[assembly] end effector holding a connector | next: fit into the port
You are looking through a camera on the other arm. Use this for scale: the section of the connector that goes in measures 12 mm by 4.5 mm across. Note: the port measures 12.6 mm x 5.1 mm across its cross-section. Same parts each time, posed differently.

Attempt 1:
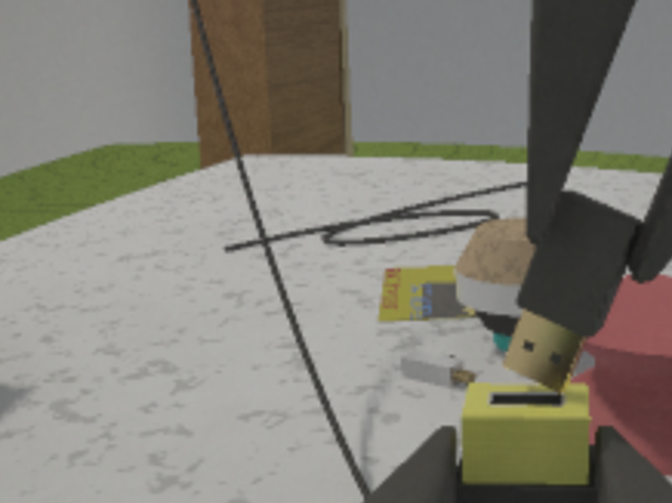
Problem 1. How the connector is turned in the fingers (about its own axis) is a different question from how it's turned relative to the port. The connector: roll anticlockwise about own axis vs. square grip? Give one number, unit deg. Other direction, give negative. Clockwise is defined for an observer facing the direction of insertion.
-17
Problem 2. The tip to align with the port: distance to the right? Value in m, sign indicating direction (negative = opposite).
-0.0015
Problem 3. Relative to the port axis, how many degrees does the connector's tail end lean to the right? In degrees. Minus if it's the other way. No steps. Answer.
20
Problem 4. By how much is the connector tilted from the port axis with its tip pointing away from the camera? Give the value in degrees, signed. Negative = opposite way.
0
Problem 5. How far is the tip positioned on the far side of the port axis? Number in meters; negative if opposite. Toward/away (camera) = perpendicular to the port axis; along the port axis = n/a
0.0037
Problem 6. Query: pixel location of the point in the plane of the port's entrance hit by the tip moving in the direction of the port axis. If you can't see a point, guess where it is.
(534, 390)

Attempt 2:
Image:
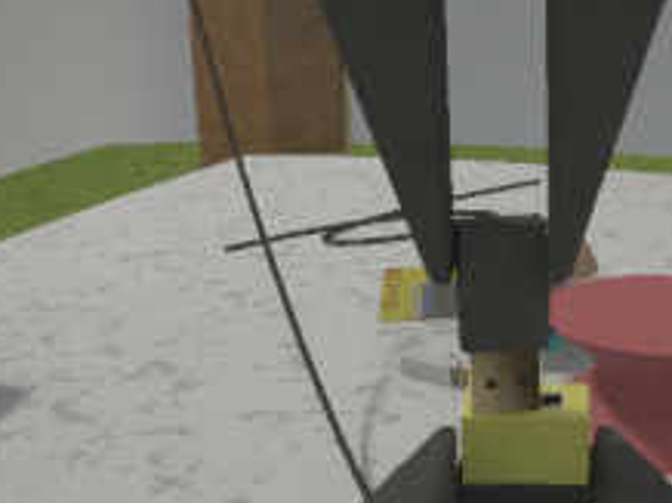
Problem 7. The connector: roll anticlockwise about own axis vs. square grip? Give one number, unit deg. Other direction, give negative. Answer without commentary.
8
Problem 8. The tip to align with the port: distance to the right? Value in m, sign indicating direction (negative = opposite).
0.0037
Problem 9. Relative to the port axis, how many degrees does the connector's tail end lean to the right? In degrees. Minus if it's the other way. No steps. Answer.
-1
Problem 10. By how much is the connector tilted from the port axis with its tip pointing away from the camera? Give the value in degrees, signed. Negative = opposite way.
0
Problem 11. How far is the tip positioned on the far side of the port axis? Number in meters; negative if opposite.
-0.0043
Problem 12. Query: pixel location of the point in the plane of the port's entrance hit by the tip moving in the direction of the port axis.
(505, 409)

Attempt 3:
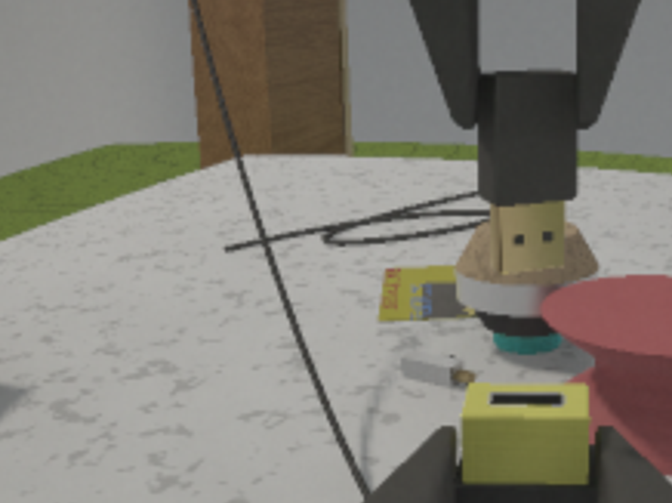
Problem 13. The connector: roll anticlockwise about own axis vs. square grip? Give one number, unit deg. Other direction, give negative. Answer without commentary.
28
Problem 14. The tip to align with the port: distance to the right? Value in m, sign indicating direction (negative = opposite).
-0.0002
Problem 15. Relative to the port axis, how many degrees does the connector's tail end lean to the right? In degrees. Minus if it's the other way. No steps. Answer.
0
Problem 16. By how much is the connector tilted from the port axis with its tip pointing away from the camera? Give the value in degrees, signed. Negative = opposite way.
0
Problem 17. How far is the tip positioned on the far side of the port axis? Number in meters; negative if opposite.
0.0020
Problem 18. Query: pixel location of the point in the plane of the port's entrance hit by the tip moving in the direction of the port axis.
(528, 394)

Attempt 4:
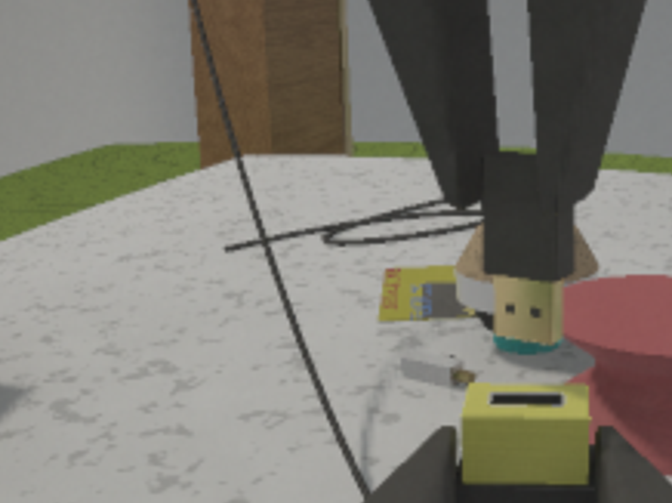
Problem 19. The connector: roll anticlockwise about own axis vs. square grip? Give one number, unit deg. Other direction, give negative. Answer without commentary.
0
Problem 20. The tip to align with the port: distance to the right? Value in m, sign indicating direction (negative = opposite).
-0.0003
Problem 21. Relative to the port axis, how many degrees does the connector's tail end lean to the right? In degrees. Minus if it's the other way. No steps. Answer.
0
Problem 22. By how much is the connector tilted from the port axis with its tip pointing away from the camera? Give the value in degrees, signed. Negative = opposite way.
-2
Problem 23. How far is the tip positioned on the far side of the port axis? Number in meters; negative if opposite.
0.0092
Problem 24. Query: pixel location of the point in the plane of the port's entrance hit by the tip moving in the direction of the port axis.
(528, 379)

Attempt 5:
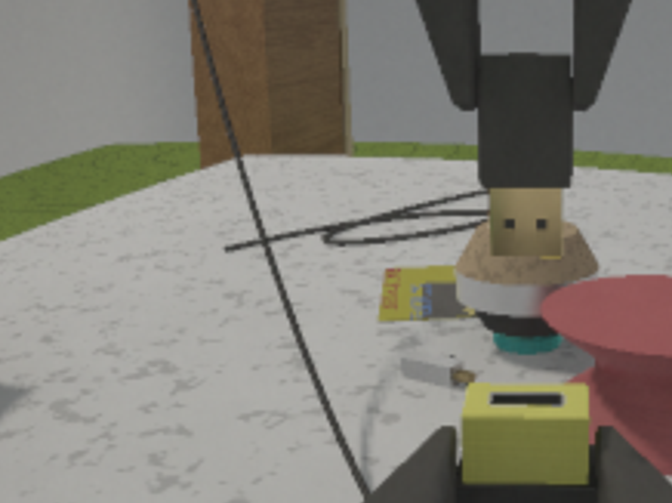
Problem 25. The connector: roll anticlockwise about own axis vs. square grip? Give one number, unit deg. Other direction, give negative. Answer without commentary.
0
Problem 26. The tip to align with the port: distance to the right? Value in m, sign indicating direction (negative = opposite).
0.0000
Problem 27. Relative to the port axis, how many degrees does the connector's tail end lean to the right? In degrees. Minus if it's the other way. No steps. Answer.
0
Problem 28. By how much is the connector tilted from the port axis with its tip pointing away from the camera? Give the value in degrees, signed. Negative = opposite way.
0
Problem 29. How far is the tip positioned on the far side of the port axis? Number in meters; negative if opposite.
0.0000
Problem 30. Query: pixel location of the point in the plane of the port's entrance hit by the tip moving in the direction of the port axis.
(526, 399)

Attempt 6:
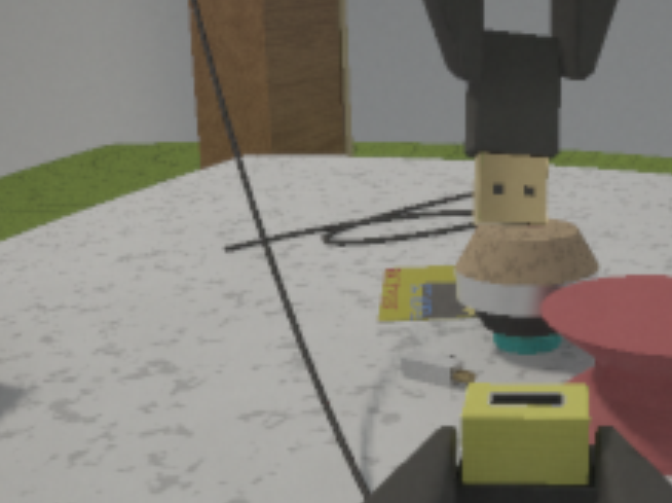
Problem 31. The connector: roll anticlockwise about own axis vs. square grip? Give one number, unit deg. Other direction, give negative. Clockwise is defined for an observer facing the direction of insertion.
1
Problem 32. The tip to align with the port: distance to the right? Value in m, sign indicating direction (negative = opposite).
0.0028
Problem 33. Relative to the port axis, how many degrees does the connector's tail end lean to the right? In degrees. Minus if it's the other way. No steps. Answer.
2
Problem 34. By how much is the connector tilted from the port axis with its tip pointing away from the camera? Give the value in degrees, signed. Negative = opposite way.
-21
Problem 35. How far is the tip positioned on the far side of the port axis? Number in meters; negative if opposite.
0.0042
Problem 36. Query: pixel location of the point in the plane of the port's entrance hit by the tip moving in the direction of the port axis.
(511, 389)

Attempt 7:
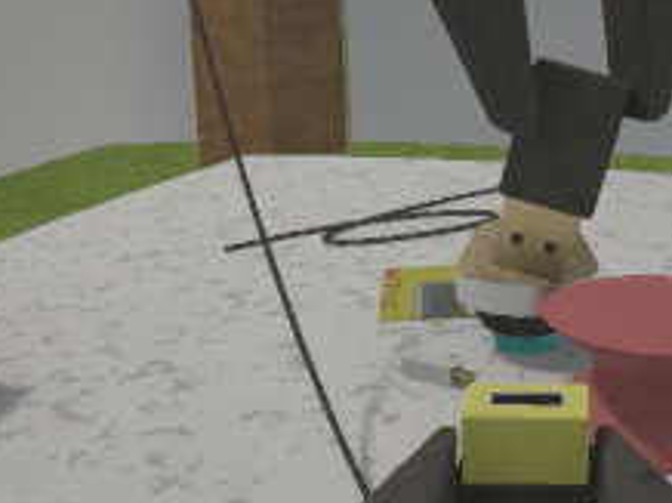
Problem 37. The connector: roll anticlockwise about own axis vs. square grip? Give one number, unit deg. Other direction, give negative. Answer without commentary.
-26
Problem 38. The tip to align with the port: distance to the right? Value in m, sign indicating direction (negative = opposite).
0.0001
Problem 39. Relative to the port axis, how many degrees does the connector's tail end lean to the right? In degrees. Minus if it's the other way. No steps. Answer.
15
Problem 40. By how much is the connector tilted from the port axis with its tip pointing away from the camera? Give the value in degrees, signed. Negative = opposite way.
2
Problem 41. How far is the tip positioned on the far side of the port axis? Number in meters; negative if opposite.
-0.0094
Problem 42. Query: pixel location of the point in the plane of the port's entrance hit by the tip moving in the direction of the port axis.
(526, 421)

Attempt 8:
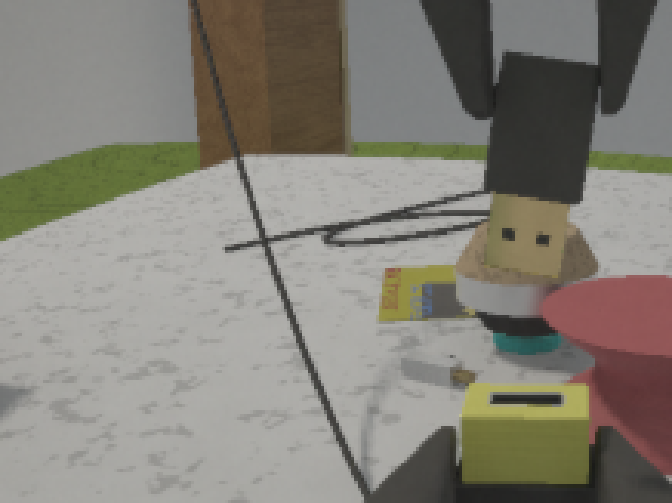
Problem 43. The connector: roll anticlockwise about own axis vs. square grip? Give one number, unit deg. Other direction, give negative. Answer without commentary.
0
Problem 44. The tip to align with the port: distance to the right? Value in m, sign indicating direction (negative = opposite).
0.0008
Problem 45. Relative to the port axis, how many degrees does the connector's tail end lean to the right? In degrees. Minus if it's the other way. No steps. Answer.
8
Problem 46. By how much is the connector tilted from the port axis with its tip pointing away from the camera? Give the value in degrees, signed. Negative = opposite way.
-3
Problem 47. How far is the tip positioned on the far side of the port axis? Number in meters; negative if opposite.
-0.0112
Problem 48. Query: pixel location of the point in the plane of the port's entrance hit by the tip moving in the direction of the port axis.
(522, 426)
